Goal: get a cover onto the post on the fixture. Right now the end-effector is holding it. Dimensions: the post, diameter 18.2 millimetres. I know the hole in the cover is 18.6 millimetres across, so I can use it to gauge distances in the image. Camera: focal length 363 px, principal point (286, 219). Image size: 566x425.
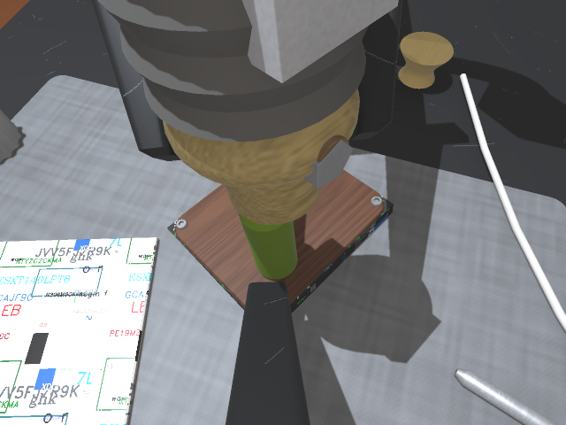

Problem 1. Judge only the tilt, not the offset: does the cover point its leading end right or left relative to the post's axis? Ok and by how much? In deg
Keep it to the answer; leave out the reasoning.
0 degrees

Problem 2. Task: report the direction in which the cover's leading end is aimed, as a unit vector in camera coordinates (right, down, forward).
[0.08, 0.54, 0.84]

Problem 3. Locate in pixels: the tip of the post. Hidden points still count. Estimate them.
(263, 205)

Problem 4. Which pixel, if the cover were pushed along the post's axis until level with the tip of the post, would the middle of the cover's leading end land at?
(284, 240)

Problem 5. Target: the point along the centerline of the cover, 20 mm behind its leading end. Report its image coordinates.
(264, 126)

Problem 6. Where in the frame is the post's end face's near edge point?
(267, 222)

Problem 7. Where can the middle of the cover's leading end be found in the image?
(274, 186)

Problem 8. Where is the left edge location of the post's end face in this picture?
(243, 209)

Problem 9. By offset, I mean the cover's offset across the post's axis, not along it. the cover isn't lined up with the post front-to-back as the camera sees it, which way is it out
forward, toward the camera

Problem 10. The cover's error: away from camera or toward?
Toward the camera.
